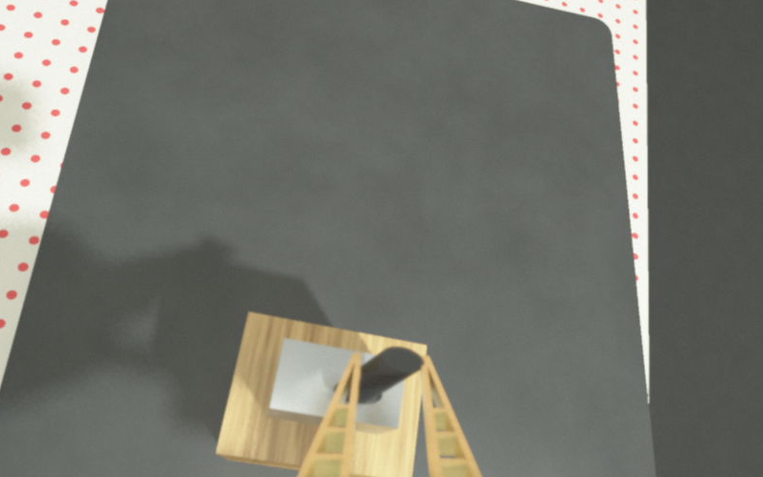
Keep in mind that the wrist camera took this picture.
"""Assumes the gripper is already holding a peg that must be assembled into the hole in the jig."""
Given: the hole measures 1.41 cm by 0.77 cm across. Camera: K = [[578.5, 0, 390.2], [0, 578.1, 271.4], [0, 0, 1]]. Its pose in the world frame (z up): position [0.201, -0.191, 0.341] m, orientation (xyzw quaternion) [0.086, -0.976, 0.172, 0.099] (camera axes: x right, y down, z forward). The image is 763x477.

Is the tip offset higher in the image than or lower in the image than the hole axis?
Lower
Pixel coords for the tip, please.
x=353, y=392
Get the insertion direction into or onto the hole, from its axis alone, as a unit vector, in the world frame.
[0.00, 0.00, -1.00]
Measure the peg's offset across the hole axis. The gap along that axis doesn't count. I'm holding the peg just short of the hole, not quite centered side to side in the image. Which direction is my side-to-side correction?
Rightward.
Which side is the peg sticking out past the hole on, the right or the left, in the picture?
left
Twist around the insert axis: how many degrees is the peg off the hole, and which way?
5°, counterclockwise
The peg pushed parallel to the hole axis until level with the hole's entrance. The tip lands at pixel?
x=351, y=394
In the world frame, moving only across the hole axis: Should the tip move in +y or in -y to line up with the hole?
-y
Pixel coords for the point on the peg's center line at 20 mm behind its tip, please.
x=384, y=371
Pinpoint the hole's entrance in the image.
x=361, y=392
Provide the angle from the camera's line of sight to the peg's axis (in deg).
31
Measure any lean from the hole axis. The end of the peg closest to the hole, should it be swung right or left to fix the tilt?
It should be swung right.
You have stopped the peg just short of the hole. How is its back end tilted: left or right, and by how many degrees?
Right, 17°
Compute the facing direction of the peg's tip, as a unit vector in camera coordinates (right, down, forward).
[-0.49, 0.45, 0.75]
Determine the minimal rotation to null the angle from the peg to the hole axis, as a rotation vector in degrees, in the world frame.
[-13, 15, 0]
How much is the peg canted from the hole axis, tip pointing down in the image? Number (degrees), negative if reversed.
10
